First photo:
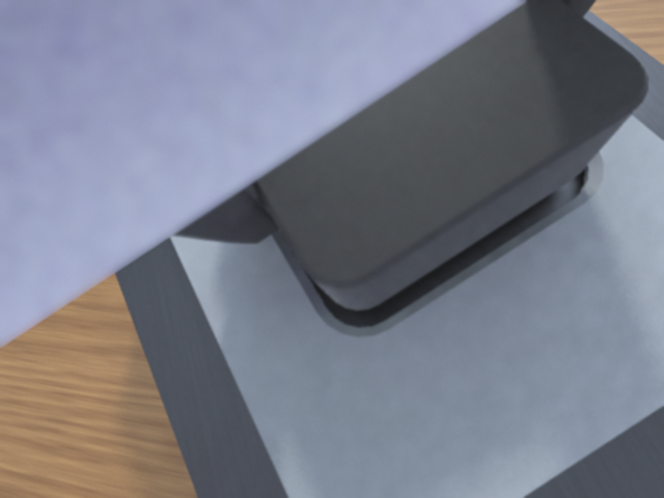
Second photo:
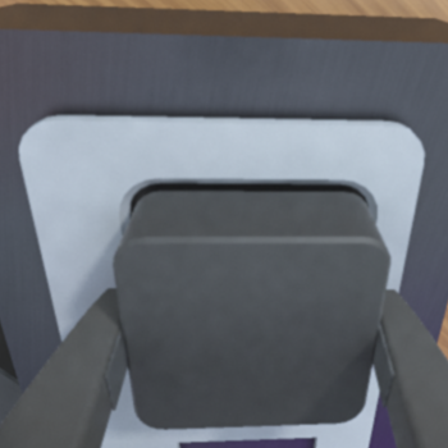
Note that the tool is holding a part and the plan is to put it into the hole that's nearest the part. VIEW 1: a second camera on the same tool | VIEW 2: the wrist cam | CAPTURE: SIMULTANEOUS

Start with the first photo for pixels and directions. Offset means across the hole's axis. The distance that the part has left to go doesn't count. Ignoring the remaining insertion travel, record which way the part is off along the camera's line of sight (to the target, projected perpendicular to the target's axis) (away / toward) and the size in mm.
Away, 1.3 mm
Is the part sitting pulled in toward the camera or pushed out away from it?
Pushed out away from the camera, 1.3 mm.
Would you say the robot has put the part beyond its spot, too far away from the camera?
Yes
